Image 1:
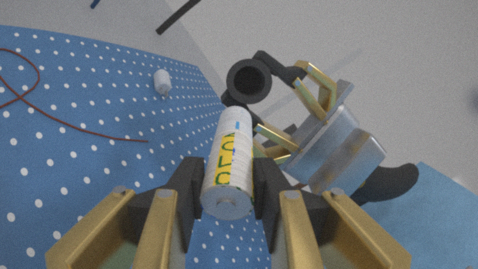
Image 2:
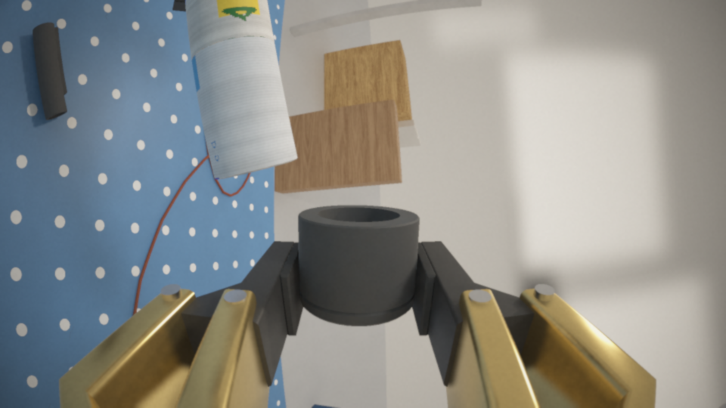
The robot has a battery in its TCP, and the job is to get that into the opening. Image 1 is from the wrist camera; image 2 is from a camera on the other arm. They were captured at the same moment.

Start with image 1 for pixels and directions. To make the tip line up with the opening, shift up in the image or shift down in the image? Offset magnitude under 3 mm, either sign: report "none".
up

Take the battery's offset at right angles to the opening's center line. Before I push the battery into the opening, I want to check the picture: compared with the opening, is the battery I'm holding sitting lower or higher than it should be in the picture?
lower

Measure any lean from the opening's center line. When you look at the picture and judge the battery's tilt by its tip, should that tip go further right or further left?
The tip should go further left.

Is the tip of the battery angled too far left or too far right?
Too far right

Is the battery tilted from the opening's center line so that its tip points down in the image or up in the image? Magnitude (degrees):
12.6 deg up

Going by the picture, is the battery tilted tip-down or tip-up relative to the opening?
tip-up

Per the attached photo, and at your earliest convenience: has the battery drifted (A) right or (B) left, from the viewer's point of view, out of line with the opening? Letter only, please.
B

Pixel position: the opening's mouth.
(249, 81)

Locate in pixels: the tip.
(235, 120)

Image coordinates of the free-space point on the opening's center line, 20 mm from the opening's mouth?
(252, 83)

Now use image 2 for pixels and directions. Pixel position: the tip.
(256, 169)

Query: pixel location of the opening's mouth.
(359, 213)

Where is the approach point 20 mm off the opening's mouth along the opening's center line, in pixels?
(360, 137)

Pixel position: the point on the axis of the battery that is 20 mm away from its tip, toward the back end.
(239, 90)

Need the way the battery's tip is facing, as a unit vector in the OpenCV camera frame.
[0.19, 0.96, 0.22]

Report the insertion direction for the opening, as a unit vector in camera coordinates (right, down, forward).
[-0.02, 0.99, 0.15]

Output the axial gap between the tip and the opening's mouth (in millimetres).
11.8

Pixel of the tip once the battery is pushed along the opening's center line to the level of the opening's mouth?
(257, 216)

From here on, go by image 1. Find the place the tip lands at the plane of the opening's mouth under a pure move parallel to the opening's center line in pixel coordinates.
(235, 116)
